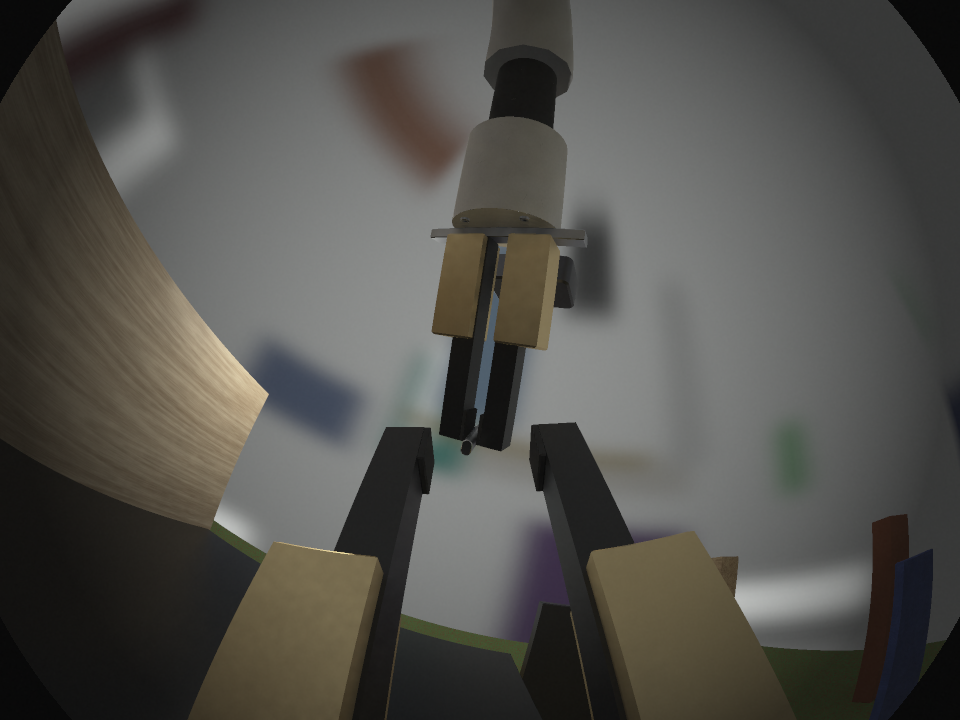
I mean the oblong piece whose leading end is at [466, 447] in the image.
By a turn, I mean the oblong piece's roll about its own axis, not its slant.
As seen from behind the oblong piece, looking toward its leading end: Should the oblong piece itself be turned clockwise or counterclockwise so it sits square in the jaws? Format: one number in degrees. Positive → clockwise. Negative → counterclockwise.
9
